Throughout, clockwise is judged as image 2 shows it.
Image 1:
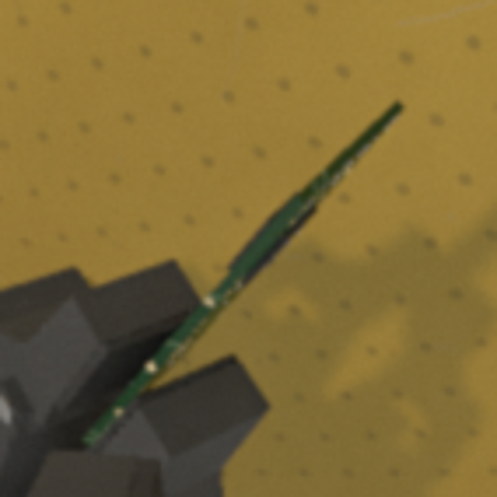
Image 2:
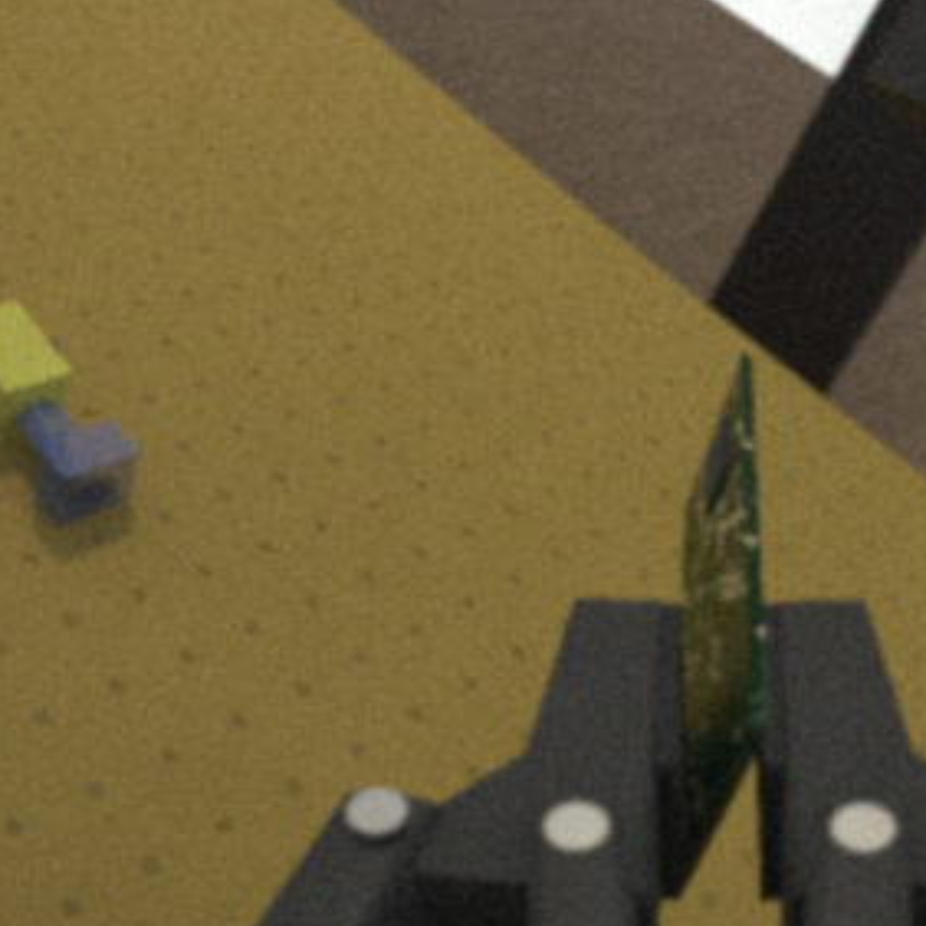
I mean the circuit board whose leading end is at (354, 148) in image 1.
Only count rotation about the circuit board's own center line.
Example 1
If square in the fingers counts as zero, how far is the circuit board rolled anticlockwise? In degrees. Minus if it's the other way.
-17
